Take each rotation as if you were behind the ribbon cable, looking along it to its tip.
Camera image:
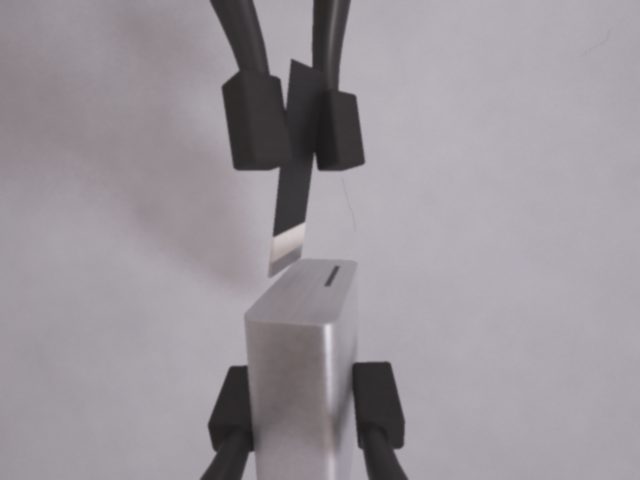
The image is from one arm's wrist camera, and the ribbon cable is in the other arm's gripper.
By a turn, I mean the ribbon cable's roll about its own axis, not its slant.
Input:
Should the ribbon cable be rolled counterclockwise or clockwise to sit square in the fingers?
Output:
Clockwise
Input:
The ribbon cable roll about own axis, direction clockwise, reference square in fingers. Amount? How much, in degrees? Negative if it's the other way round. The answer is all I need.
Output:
-24.5
